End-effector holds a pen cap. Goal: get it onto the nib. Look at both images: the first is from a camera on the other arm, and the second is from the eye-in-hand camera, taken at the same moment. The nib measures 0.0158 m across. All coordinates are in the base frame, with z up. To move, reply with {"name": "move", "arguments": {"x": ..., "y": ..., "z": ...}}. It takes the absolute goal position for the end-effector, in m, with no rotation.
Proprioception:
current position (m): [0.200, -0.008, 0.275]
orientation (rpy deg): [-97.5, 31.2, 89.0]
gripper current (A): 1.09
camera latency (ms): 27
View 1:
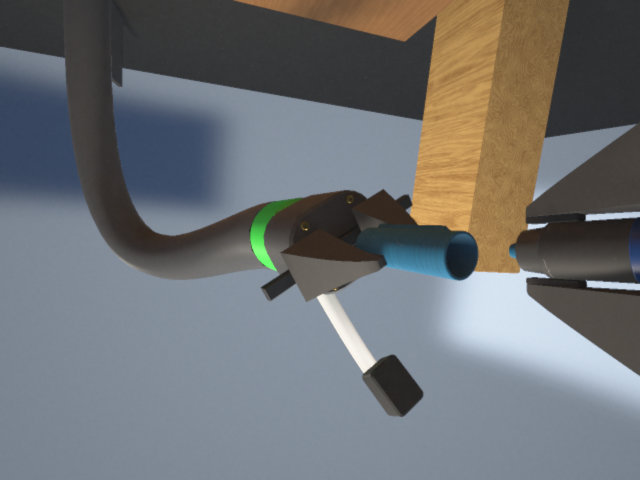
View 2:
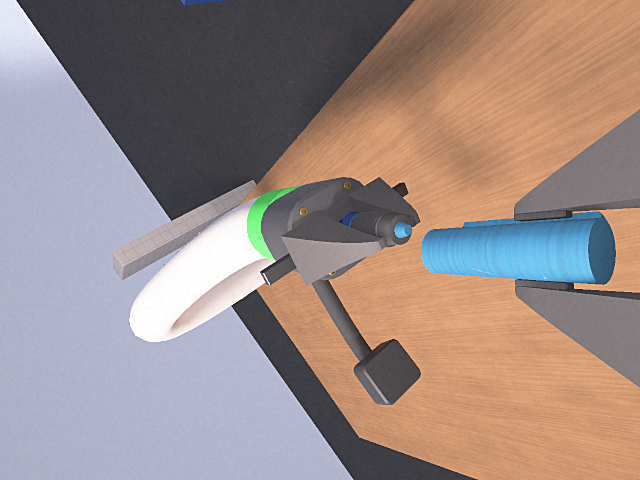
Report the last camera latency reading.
27 ms
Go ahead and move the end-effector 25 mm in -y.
{"name": "move", "arguments": {"x": 0.200, "y": -0.033, "z": 0.275}}
